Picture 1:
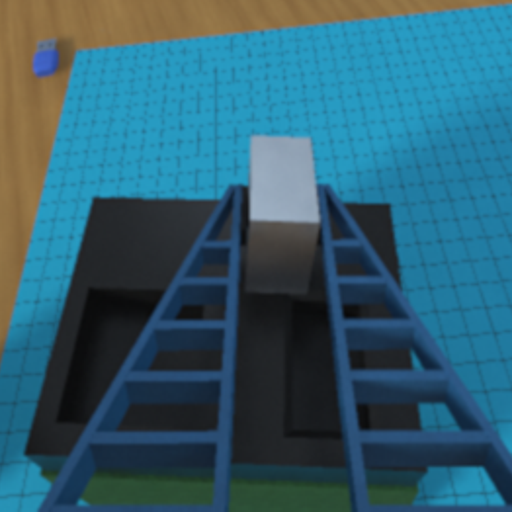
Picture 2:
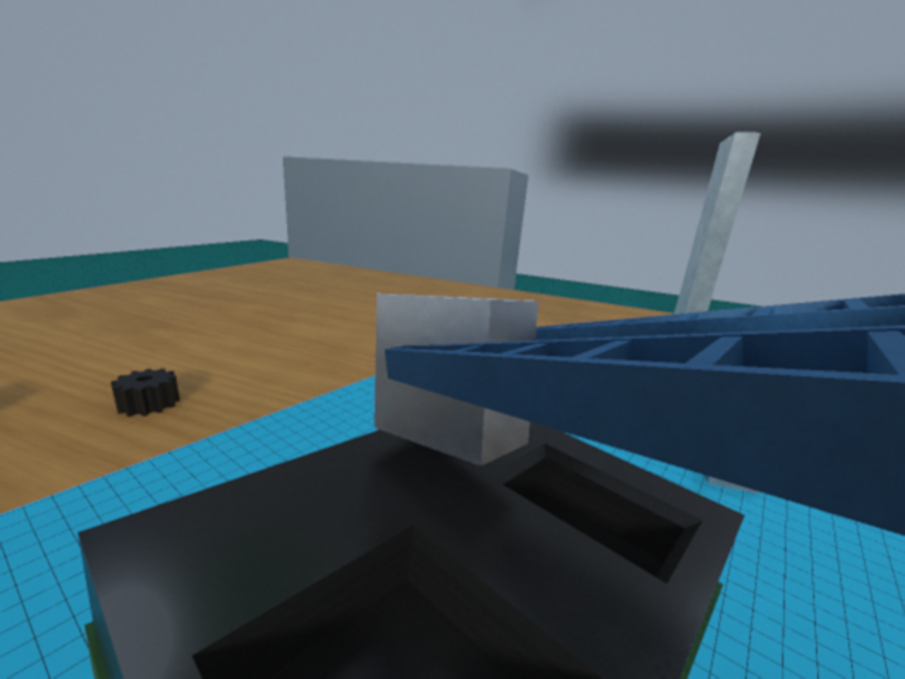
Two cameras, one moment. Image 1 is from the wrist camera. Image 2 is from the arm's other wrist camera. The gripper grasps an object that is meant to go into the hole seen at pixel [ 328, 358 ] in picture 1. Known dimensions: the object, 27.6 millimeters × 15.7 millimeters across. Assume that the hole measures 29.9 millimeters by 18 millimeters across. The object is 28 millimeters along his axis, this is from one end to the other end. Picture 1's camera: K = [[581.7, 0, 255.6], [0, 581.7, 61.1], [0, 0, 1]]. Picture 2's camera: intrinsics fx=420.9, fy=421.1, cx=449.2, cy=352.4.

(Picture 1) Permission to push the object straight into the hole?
Not yet. Swing the object's rear end 3° left and 10° to the near side, pivoting on its leading end. Turn it 2° clockwise, as seen from its rear end. Move the object 16 mm right and 25 mm to the near side. Then slide it straight in.
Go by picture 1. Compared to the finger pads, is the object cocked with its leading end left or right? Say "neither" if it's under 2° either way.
left
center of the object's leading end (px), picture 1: (274, 247)
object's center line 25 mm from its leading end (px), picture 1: (282, 183)
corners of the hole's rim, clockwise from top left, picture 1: (291, 297), (360, 299), (372, 430), (292, 427)
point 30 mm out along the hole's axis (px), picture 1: (338, 309)
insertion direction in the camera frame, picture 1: [0.02, 0.70, 0.71]
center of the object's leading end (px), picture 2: (448, 435)
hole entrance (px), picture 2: (591, 497)
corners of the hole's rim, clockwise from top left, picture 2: (501, 477), (547, 449), (688, 519), (657, 569)
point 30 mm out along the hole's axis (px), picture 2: (631, 349)
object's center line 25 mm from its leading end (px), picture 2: (454, 311)
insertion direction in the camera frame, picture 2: [-0.12, 0.95, 0.30]
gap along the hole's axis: 6 mm
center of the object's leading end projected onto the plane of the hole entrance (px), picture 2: (445, 459)
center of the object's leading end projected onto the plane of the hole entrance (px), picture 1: (274, 257)
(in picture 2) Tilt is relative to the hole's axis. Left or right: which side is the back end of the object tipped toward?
Left
